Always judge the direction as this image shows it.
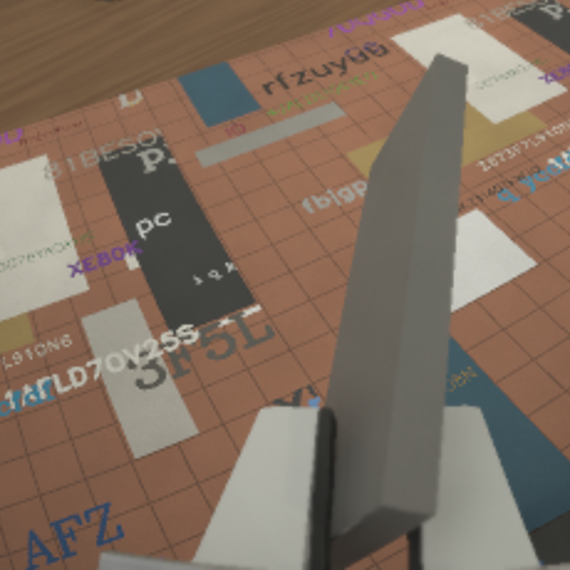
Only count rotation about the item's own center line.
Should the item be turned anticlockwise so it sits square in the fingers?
yes
